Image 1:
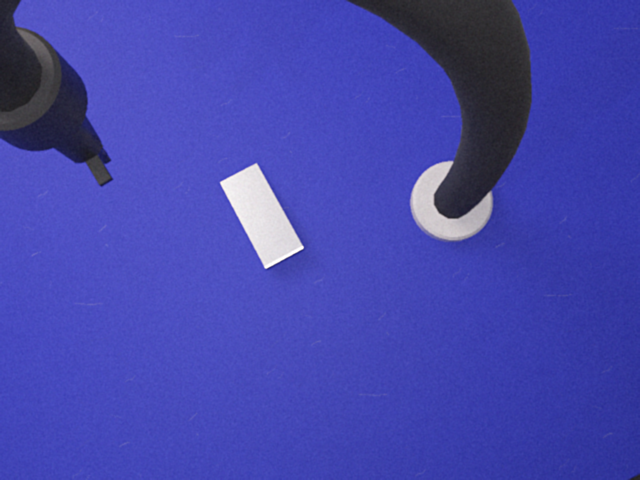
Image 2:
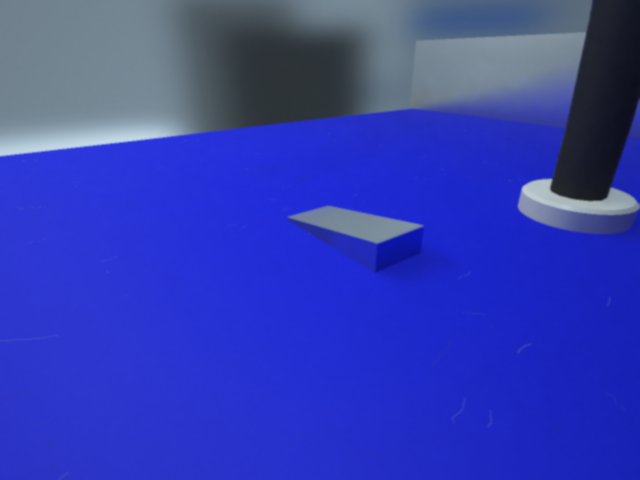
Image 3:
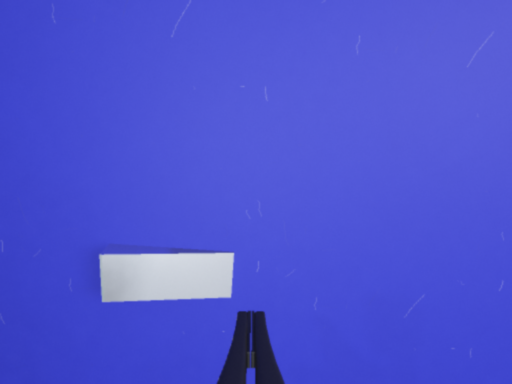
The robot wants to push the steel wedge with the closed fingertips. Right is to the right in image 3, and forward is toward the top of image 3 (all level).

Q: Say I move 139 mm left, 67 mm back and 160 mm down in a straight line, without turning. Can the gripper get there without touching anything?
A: Yes
